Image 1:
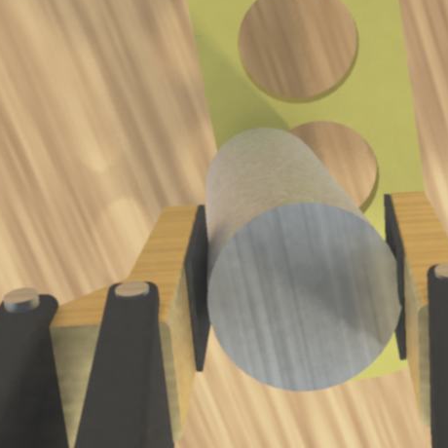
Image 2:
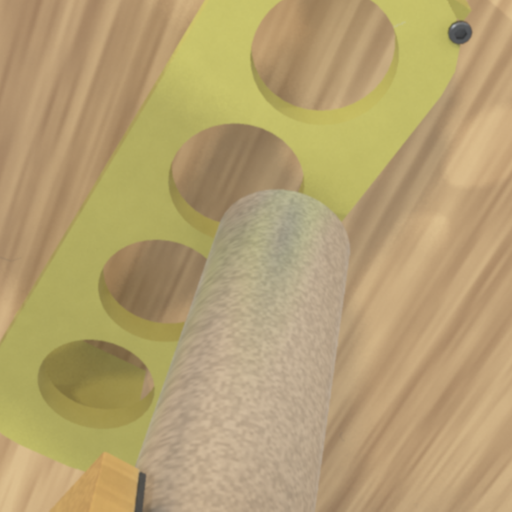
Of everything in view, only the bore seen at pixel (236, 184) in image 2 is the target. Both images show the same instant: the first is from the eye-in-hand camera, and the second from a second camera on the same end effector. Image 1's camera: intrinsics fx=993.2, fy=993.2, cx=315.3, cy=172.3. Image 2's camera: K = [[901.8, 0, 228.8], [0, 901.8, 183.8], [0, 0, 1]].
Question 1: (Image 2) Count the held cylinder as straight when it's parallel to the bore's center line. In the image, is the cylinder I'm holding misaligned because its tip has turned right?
Yes

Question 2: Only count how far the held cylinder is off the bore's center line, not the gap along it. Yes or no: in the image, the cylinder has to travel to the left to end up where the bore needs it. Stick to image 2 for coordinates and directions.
Yes

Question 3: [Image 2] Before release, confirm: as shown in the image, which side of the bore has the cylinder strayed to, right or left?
Right

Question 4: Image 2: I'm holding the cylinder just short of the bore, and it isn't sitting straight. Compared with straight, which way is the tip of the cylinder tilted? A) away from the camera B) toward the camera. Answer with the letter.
B

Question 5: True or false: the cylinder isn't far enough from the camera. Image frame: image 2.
False

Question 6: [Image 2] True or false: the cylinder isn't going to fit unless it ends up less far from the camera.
True

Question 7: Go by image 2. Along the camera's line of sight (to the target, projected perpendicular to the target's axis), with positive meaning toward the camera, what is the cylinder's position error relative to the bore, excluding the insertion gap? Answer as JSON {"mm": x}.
{"mm": -9.8}
